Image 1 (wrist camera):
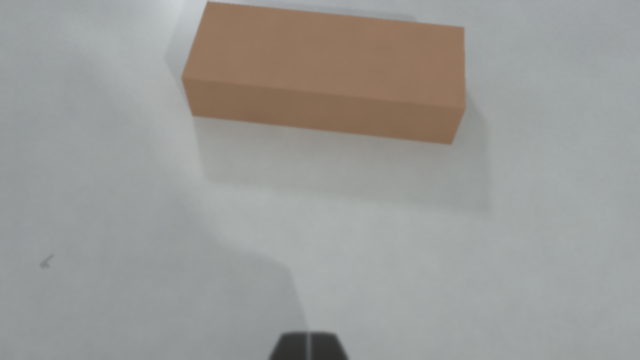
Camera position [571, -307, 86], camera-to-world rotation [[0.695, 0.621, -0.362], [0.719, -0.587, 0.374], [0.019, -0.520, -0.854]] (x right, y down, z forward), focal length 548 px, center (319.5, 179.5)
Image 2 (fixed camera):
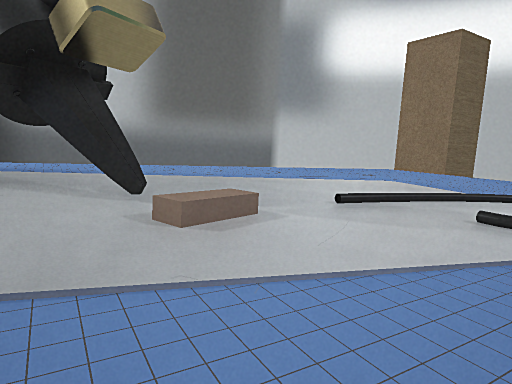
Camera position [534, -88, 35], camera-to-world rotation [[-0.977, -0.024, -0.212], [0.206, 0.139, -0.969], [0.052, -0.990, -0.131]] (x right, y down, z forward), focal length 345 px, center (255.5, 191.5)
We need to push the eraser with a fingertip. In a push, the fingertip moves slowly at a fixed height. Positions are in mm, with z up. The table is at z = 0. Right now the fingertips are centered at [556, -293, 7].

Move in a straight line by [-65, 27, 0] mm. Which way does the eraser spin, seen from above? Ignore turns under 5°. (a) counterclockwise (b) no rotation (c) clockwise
c

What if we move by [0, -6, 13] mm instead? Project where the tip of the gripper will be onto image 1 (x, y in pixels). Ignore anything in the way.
[273, 355]

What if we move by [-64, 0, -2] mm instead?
[72, 100]
